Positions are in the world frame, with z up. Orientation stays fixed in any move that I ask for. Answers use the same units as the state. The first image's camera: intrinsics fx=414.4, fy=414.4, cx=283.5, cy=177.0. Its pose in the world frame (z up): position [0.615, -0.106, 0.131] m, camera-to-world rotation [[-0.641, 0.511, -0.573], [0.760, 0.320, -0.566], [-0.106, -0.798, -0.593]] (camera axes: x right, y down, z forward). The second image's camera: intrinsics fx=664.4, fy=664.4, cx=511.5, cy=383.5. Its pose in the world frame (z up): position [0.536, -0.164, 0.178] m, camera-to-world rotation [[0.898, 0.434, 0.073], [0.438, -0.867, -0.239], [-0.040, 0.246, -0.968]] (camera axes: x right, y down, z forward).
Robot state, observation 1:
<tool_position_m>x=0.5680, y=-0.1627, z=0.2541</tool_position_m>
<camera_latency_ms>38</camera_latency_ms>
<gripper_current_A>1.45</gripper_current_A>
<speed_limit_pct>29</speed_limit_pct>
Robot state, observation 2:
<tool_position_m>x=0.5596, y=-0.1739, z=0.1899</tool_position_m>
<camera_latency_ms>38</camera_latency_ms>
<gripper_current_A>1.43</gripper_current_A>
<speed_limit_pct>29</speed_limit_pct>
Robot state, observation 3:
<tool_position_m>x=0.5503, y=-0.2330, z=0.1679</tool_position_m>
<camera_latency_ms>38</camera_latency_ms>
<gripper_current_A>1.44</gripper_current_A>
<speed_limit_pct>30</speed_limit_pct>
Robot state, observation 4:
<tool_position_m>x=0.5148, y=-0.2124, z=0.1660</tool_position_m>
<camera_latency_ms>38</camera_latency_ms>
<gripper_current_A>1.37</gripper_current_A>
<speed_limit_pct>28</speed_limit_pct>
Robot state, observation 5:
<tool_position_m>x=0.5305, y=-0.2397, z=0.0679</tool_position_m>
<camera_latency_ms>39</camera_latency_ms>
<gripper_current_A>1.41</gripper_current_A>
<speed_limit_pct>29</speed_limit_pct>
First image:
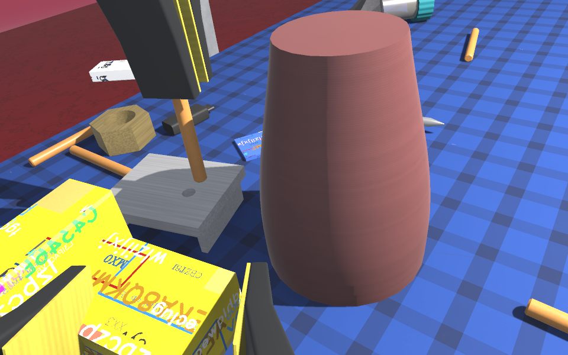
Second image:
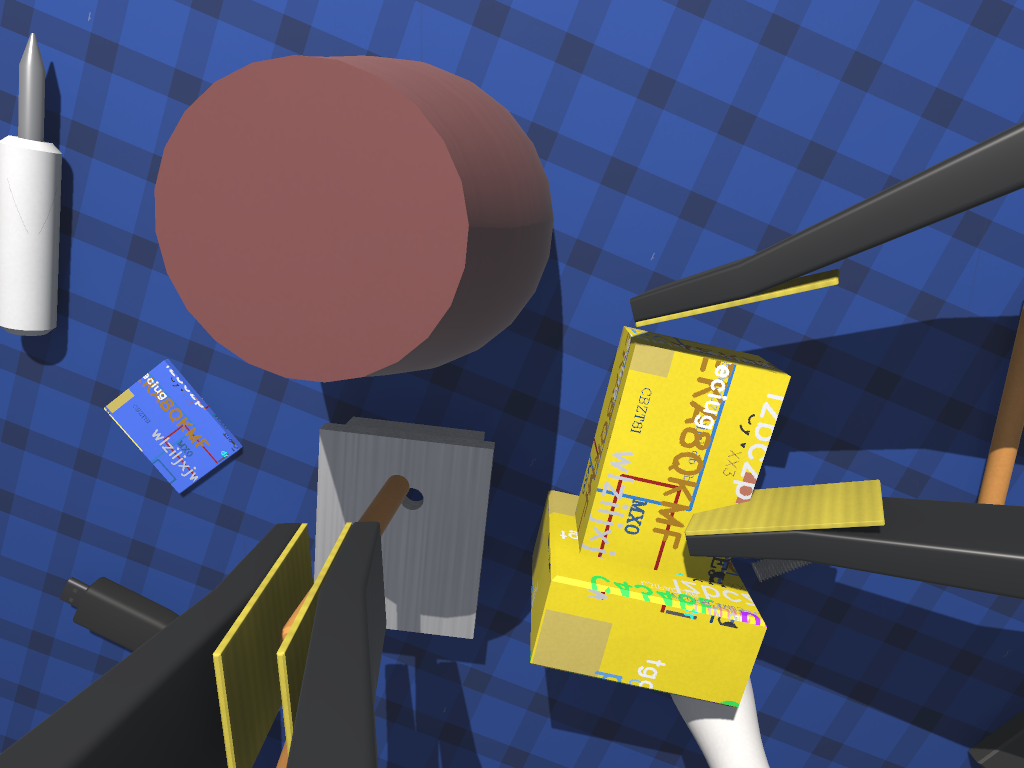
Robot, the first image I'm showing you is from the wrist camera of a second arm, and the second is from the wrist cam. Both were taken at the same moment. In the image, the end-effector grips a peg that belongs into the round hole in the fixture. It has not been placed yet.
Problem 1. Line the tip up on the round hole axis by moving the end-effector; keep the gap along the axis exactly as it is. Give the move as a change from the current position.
x=0.0046, y=-0.0052, z=0.0000
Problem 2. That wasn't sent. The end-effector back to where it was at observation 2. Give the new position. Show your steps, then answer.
Now at x=0.5305, y=-0.2397, z=0.0679
Move by x=0.0291, y=0.0658, z=0.1220
x: 0.5305 + 0.0291 = 0.5596
y: -0.2397 + 0.0658 = -0.1739
z: 0.0679 + 0.1220 = 0.1899
So: x=0.5596, y=-0.1739, z=0.1899
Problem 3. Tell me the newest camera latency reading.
39 ms
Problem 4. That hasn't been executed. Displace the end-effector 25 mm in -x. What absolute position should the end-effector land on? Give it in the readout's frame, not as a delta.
x=0.5055, y=-0.2397, z=0.0679
